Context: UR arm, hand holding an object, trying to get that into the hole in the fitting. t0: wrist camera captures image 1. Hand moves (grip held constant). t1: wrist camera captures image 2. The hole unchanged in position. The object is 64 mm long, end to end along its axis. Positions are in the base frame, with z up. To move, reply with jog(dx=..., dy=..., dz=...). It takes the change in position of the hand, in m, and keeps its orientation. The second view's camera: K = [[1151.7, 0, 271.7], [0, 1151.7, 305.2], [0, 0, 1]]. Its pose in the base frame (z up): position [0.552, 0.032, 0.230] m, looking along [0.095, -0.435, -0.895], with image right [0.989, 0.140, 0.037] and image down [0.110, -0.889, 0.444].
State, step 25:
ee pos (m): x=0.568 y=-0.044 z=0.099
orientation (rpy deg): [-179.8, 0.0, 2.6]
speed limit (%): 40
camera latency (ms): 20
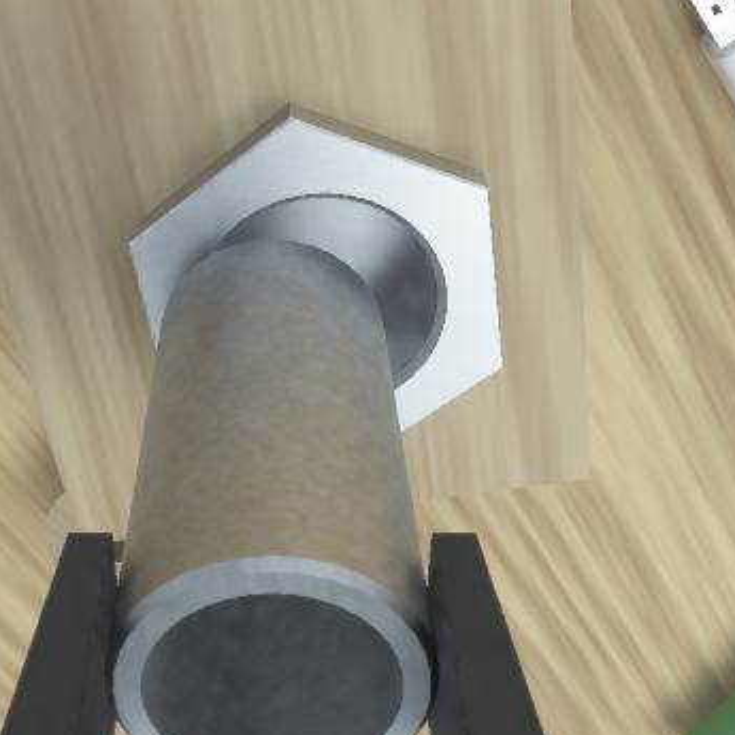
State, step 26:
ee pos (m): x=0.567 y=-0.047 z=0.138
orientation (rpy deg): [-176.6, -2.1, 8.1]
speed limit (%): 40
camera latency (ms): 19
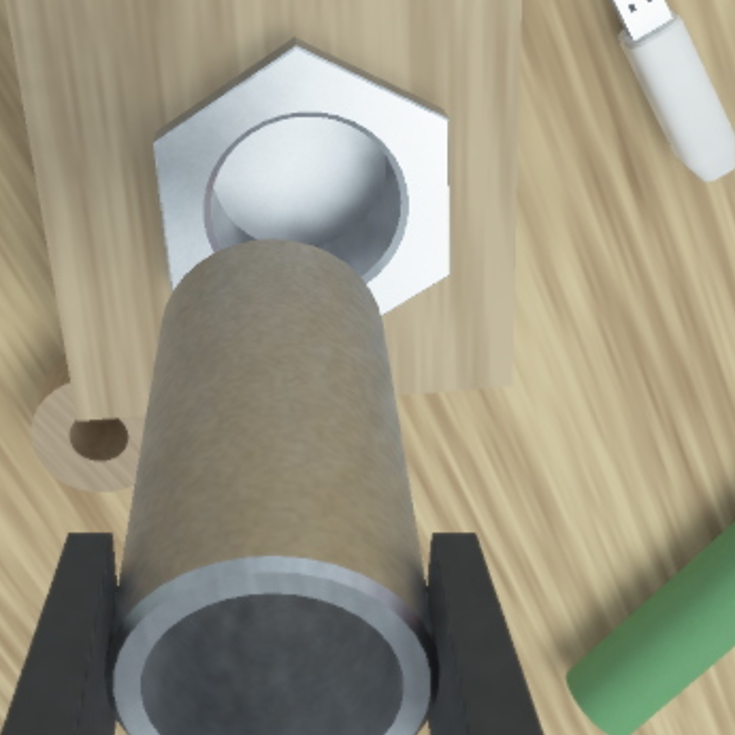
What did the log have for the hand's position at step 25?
x=0.568 y=-0.044 z=0.099
